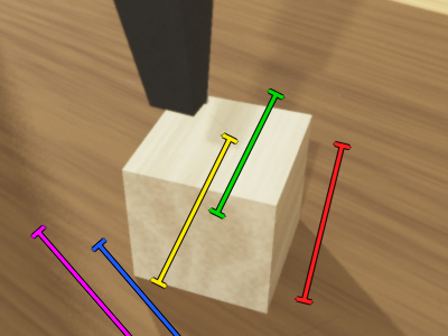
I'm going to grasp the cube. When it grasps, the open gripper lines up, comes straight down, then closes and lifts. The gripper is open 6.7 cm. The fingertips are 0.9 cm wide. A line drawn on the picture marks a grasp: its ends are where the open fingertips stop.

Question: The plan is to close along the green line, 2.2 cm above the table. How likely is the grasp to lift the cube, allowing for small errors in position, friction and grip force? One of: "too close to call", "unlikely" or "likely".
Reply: unlikely
